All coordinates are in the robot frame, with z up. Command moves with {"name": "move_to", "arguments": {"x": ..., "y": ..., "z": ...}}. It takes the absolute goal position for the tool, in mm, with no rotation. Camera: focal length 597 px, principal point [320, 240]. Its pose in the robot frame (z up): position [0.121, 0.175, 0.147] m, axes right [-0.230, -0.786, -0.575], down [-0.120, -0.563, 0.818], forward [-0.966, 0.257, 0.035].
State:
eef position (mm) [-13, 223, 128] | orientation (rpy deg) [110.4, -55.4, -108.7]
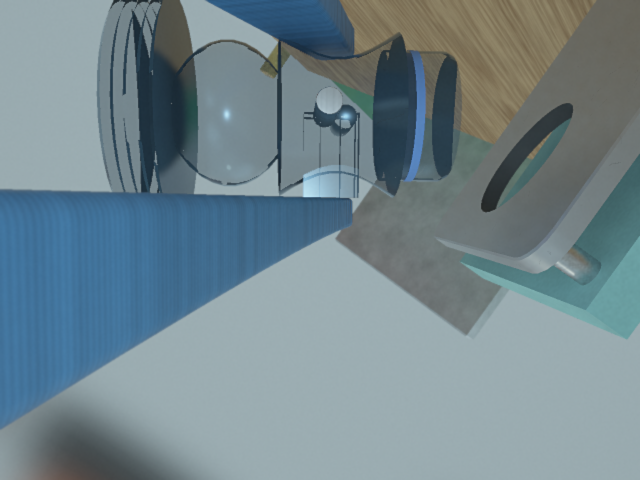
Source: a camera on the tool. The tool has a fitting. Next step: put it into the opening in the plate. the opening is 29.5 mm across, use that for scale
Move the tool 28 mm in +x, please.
{"name": "move_to", "arguments": {"x": 15, "y": 223, "z": 128}}
